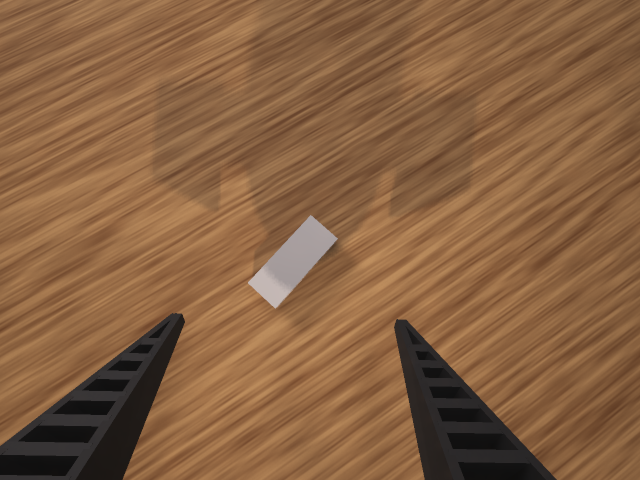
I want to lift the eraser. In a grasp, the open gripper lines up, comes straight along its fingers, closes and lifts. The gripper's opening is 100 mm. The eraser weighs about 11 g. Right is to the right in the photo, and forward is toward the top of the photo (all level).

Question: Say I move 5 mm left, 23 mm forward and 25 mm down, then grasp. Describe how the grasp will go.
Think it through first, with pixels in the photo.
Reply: Open fingertips: (198, 271) and (372, 276)
Their height above the table: 15 mm
Way in: clear.
Between the pads: nothing. They close 1 mm short of it.
Answer: The fingers miss it, and close on air.
